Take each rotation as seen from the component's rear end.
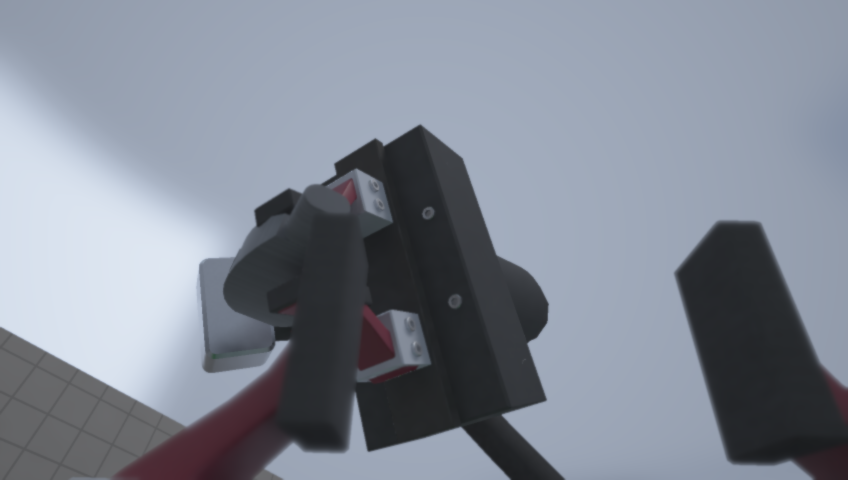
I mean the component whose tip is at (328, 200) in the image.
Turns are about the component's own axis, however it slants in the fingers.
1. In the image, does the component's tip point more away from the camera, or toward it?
Toward
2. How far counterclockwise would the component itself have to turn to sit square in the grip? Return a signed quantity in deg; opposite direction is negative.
-29
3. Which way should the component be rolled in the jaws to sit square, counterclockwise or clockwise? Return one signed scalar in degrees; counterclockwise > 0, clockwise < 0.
-29
